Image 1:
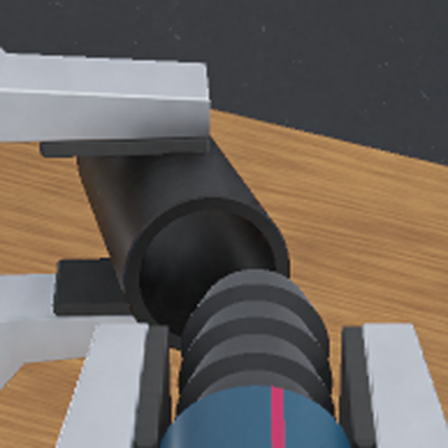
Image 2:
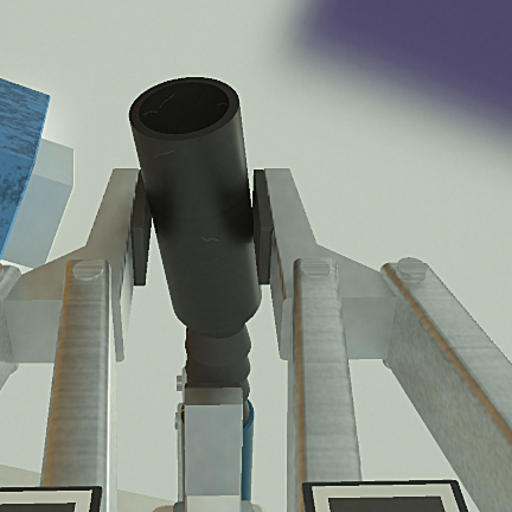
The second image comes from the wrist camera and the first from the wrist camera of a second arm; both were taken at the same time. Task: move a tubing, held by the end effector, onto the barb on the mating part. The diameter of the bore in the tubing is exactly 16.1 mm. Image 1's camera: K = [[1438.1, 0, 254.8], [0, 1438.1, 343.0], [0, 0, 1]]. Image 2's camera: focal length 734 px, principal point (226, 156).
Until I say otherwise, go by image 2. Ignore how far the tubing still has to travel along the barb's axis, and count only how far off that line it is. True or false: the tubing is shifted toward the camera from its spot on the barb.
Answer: True
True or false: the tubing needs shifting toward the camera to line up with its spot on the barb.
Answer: False
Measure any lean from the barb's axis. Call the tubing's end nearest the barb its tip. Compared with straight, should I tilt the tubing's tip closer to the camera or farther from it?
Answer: Closer to the camera.
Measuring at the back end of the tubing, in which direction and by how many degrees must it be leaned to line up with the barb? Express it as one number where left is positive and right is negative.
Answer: -7°
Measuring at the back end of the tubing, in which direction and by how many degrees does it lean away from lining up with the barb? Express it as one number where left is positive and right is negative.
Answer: +7°
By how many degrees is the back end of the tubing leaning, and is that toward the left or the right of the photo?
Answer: 7°, toward the left.
